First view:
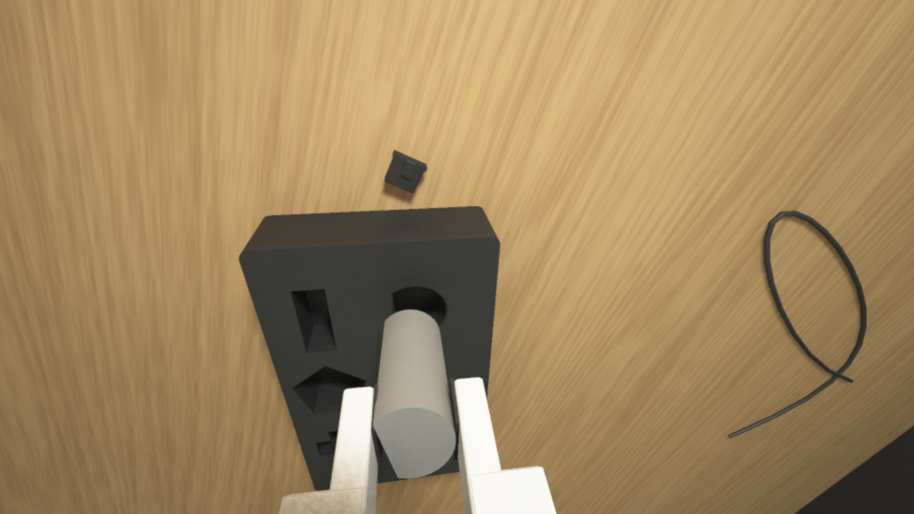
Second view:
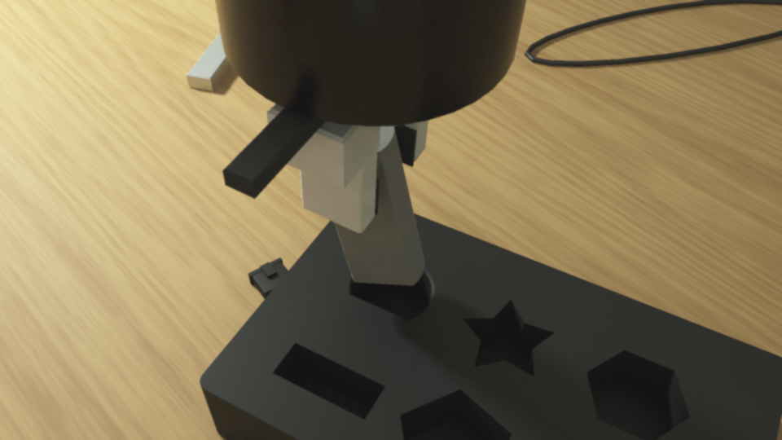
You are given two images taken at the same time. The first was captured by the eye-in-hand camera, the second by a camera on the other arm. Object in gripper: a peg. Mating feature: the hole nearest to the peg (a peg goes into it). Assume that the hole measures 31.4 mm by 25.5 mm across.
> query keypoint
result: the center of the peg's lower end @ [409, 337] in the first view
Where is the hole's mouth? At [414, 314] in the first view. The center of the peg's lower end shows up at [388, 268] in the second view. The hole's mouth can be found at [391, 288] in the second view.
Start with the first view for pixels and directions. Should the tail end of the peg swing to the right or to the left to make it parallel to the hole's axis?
right
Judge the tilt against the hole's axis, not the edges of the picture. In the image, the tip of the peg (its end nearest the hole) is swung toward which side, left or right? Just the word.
right
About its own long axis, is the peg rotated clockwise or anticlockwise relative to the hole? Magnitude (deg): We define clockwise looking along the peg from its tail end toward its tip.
15 degrees anticlockwise
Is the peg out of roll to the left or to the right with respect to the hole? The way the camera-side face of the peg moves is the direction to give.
left
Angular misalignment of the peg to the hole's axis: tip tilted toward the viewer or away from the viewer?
away
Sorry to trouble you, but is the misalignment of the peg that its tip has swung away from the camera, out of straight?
Yes
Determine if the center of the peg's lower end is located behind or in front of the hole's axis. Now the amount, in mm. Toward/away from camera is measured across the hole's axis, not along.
0 mm
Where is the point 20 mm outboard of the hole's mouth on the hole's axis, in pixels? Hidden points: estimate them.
[417, 343]
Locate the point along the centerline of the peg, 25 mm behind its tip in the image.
[410, 370]
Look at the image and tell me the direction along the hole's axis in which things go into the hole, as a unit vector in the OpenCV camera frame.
[-0.15, -0.52, 0.84]
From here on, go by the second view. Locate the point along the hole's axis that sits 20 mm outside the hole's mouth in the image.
[391, 254]
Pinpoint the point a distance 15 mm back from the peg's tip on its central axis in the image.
[380, 239]
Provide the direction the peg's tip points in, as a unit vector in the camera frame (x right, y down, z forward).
[0.19, 0.72, 0.67]
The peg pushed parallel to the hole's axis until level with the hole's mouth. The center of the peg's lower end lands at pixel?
[388, 293]
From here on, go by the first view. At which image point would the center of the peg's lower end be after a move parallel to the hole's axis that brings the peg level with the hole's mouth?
[408, 315]
